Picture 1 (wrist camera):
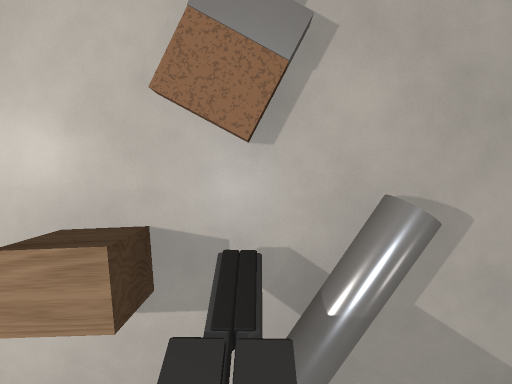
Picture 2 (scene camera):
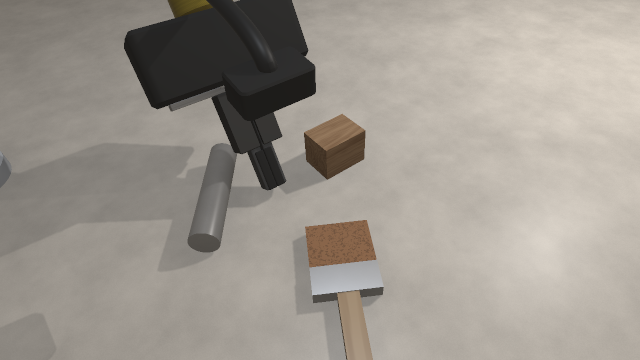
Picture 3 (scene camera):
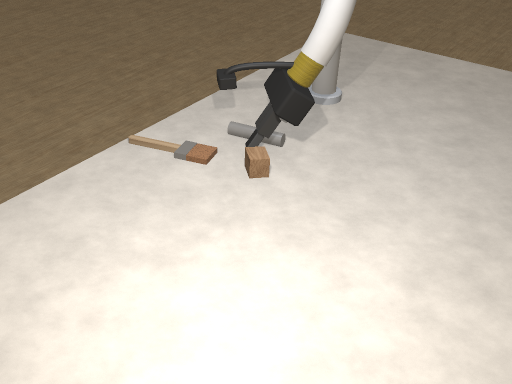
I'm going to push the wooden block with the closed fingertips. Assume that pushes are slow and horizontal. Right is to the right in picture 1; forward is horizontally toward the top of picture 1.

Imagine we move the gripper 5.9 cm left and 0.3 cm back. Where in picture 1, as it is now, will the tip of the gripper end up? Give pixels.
(133, 265)

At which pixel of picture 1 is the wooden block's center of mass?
(83, 274)

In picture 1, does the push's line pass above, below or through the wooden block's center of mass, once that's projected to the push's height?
Through it

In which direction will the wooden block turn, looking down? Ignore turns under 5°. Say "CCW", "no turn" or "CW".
no turn
